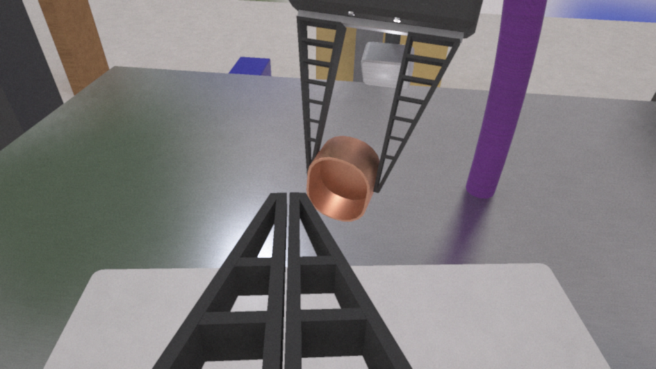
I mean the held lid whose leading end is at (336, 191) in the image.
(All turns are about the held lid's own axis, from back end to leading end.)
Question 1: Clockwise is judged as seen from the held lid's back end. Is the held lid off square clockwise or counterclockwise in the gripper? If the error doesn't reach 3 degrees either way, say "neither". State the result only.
counterclockwise
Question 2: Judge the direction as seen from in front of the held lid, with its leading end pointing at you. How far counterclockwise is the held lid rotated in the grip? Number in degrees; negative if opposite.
-5
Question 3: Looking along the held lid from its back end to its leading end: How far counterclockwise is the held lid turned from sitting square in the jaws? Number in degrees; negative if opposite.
+5
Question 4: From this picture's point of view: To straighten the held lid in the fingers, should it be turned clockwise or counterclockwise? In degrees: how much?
counterclockwise, 5 degrees
